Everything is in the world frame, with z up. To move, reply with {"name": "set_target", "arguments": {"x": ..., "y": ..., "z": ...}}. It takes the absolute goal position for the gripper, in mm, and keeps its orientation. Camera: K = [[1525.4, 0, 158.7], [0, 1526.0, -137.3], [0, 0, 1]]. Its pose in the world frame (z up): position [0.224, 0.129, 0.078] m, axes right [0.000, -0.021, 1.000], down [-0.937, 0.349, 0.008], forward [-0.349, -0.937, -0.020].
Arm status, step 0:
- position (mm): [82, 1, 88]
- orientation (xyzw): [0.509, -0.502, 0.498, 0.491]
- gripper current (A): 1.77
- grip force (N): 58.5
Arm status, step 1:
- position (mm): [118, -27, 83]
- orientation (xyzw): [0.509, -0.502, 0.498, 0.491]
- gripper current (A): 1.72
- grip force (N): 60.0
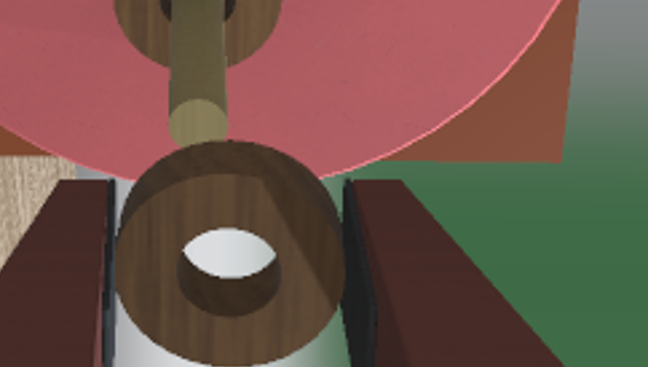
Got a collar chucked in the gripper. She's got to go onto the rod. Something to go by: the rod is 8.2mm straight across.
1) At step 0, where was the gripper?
[82, 1, 88]

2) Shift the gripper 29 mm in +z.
{"name": "set_target", "arguments": {"x": 118, "y": -27, "z": 112}}
